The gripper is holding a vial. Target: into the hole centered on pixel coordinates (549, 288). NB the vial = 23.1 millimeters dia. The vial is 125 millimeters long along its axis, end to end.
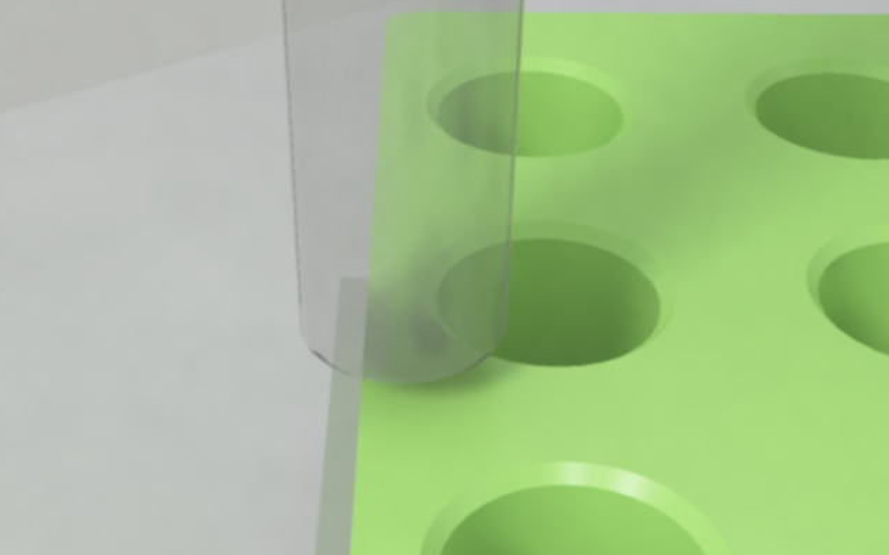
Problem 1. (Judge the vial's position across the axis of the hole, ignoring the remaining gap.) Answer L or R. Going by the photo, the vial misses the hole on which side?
L

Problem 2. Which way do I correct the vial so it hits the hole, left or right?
right

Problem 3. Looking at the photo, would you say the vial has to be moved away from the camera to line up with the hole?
Yes

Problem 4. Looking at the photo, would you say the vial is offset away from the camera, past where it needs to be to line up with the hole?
No
